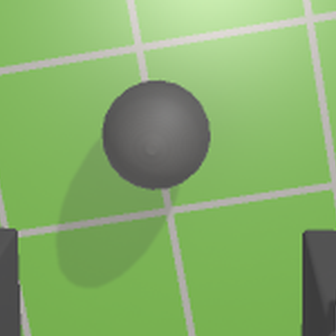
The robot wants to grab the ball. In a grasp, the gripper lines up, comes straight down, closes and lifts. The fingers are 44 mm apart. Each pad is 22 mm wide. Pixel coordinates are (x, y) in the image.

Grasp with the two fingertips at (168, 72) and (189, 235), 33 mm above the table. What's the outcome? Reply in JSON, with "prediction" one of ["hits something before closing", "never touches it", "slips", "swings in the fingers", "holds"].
{"prediction": "never touches it"}
